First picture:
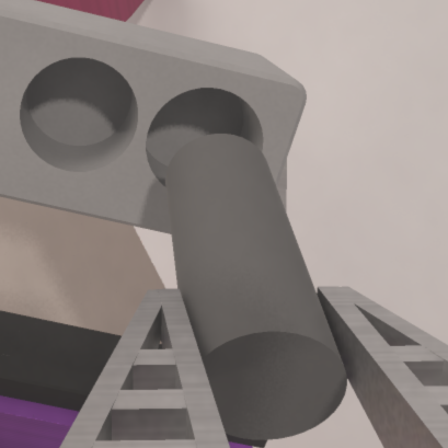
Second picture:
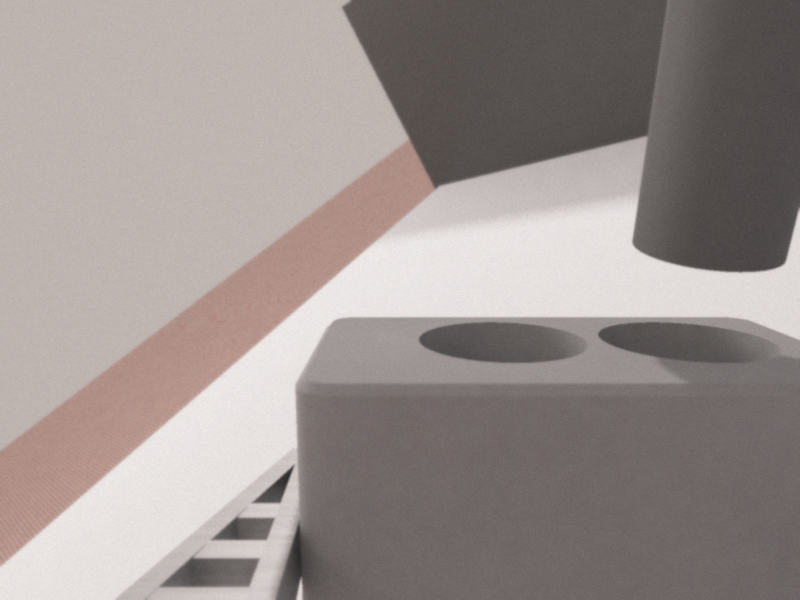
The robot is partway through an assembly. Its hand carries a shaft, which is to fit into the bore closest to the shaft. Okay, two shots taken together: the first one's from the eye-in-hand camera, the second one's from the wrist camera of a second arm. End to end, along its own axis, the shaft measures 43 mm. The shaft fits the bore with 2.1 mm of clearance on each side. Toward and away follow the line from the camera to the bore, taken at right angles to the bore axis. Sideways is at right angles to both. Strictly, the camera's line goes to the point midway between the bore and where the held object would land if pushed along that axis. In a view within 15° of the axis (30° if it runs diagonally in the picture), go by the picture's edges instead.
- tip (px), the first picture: (217, 178)
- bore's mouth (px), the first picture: (204, 144)
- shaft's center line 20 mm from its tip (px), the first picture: (235, 255)
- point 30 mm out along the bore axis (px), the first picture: (241, 210)
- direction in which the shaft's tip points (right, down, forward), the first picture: [0.05, -0.49, 0.87]
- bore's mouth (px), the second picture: (684, 339)
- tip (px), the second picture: (705, 248)
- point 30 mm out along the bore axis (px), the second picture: (706, 91)
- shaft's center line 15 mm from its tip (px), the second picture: (731, 118)
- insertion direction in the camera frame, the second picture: [0.00, 0.98, 0.19]
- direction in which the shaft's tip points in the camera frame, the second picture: [0.00, 0.92, 0.39]
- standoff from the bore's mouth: 11.7 mm
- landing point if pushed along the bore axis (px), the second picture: (697, 343)
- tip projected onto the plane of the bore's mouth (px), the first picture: (204, 156)
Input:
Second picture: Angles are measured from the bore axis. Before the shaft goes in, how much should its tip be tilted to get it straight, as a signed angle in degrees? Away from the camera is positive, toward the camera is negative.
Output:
-11°
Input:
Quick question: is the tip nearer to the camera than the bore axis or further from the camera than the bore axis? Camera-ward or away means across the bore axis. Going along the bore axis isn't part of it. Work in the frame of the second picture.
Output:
nearer
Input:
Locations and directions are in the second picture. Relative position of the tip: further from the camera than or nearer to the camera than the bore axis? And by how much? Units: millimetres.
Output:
1.6 mm nearer
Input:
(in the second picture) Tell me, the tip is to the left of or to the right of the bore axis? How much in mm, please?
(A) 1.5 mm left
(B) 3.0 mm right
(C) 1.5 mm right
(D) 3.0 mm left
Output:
C
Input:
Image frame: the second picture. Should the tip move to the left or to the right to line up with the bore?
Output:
left
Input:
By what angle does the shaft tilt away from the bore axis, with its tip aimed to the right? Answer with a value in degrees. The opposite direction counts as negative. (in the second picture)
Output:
-5
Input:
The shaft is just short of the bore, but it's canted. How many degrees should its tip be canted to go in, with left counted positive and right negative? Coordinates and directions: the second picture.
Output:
-5°
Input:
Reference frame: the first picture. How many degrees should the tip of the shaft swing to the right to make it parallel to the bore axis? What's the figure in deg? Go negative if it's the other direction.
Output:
-8
